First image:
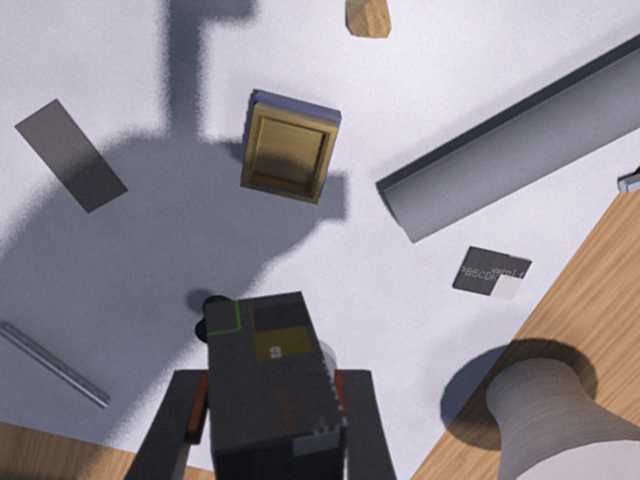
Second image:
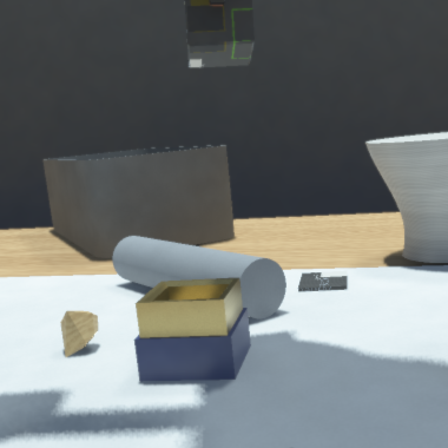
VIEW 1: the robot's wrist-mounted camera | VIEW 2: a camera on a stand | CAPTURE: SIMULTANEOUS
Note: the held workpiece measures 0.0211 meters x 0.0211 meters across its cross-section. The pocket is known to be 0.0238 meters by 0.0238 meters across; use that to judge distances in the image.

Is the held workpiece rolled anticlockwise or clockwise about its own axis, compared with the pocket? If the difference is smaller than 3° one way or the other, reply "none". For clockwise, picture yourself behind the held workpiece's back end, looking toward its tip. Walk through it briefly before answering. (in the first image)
Across its tip, its midline runs from (214, 338) to (298, 325)
Matched to the pocket, that would run from (214, 329) to (297, 333)
So it's rolled about 14° anticlockwise
Answer: anticlockwise
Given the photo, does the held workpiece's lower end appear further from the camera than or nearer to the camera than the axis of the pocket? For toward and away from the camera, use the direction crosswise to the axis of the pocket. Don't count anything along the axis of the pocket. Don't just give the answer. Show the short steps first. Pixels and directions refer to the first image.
The first image: tip at (257, 331), pocket at (287, 158)
The second image: tip at (220, 56), pocket at (190, 289)
Let g be the gap along the axis, d the offset away from the first image's camera, and s the offset to the right in the first image
s ≈ 2.1 mm
In the first image it looks 40.5 mm out along the axis: 0.3 g + 0.96 d - 0.02 s = 40.5
In the second image it looks 75.1 mm out along the axis: 0.97 g - 0.06 d + 0.23 s = 75.1
Solving: g = 78.0 mm, d = 17.8 mm
Answer: further
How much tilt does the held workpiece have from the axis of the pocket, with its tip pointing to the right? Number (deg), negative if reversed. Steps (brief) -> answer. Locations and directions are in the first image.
Tip at (257, 331)
30 mm back along its center line: (277, 443)
If it were straight, that would be at (235, 442)
The difference has a component of 41.4 px to the right
At about 5.71 px/mm, that's 41.4 / 5.71 = 7.3 mm
Its back end leans asin(7.3 / 30) = 14° that way, so its tip points to the left
Answer: -14
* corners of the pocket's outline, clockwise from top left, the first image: (262, 119), (326, 135), (310, 194), (250, 180)
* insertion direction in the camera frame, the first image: [0.00, -0.46, 0.89]
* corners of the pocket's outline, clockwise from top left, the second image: (148, 300), (167, 283), (228, 280), (215, 297)
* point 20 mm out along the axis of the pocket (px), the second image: (184, 234)
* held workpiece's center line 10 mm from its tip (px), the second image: (218, 26)
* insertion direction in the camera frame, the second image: [0.10, 0.97, 0.21]
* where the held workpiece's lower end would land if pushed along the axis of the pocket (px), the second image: (241, 285)
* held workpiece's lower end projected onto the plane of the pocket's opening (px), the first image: (283, 203)
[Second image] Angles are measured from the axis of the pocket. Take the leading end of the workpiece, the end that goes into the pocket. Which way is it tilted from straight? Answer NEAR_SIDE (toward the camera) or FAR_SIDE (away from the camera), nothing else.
NEAR_SIDE
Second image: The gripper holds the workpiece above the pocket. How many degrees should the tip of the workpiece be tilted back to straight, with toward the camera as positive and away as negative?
-14°
